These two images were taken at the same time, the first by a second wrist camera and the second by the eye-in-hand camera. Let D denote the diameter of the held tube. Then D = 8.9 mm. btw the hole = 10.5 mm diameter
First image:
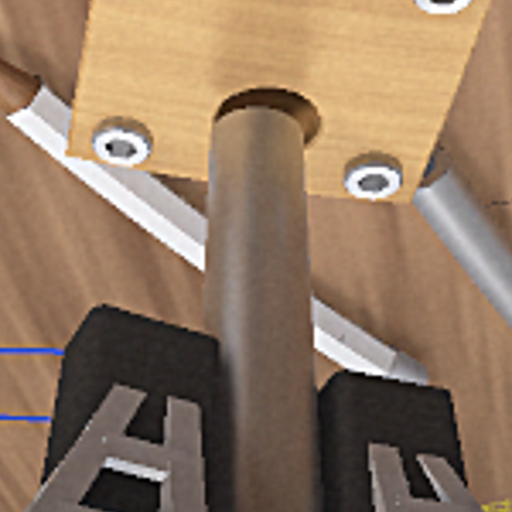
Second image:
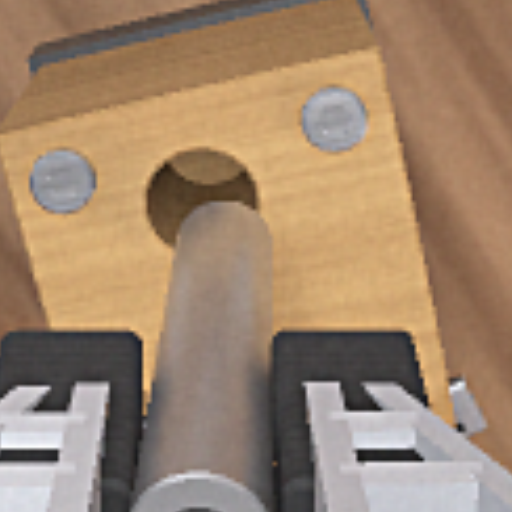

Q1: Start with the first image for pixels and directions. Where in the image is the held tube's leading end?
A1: (256,138)
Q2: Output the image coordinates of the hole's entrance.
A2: (267,124)
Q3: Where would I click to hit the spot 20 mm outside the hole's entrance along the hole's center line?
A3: (263,274)
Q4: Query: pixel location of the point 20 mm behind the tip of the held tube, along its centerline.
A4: (257,293)
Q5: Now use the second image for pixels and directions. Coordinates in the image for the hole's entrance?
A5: (201,204)
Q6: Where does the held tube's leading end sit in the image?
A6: (224,246)
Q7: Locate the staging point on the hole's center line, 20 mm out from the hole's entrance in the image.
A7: (194,272)
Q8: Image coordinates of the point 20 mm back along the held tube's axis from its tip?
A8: (217,333)
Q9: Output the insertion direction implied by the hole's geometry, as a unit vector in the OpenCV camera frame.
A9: [0.04, -0.37, 0.93]
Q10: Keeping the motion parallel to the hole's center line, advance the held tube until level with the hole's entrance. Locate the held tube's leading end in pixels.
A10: (225,230)
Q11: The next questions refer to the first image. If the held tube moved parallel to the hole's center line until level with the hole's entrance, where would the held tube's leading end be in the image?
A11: (258,103)
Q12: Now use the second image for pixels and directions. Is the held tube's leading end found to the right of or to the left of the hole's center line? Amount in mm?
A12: 2 mm right
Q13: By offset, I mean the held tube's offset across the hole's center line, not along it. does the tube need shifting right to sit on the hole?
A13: no
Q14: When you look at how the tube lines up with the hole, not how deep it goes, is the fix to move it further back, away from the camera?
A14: No
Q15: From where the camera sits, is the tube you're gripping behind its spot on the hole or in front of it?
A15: Behind
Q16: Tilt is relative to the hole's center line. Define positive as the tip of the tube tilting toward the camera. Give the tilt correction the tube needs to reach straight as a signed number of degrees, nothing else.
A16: -3
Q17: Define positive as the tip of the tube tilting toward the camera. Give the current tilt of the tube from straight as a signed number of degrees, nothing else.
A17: 3
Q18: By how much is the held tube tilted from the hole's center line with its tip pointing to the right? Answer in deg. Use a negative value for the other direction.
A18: 1
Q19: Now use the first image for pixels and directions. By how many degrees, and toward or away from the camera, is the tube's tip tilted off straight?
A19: 2 degrees, away from the camera.
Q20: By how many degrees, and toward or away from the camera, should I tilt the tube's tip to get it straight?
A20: 2 degrees, toward the camera.
